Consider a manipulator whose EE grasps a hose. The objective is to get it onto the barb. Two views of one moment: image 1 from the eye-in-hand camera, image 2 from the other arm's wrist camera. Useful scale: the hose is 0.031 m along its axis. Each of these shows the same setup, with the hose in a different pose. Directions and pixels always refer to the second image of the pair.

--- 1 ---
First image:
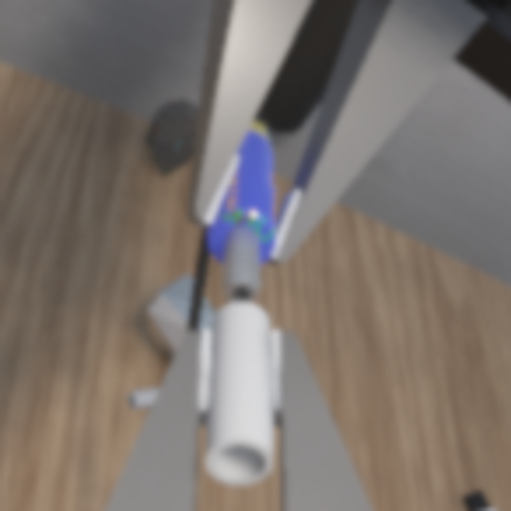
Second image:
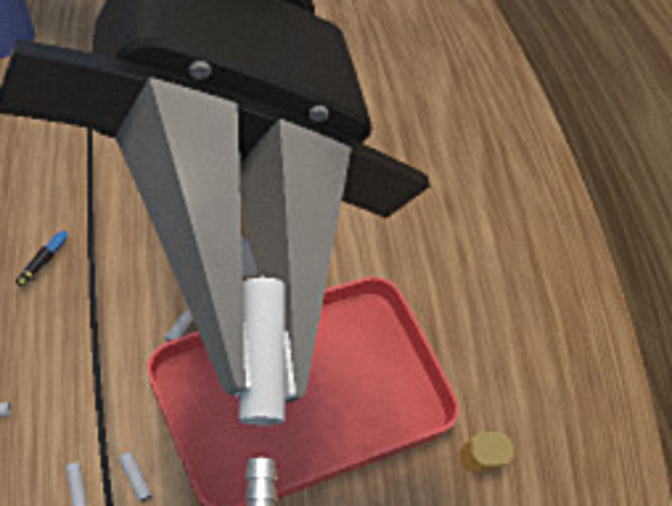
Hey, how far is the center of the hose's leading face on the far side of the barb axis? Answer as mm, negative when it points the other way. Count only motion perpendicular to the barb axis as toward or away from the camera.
0.0

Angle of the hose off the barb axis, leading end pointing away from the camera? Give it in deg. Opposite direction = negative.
0

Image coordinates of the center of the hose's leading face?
(261, 421)

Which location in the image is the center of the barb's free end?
(261, 459)

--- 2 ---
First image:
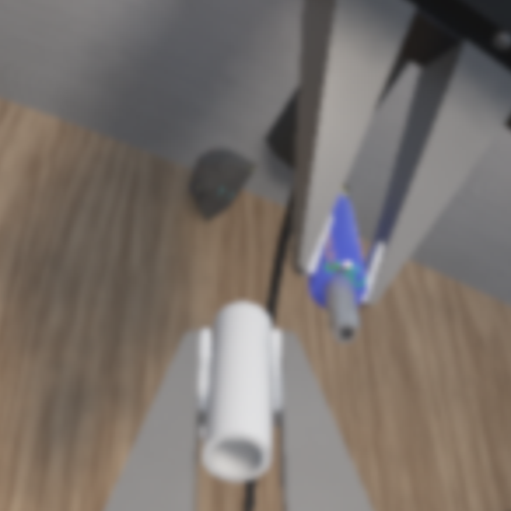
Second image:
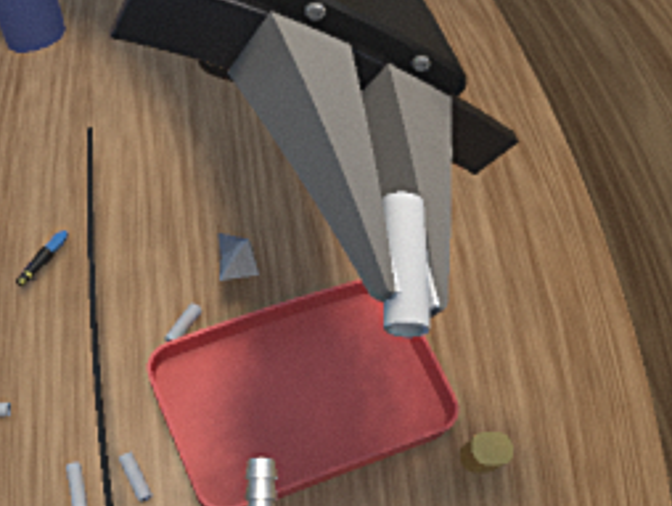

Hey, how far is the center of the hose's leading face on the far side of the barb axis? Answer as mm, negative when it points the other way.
-4.2

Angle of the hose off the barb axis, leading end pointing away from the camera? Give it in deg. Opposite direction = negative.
-1

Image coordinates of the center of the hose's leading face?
(406, 330)

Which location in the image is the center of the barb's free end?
(261, 459)
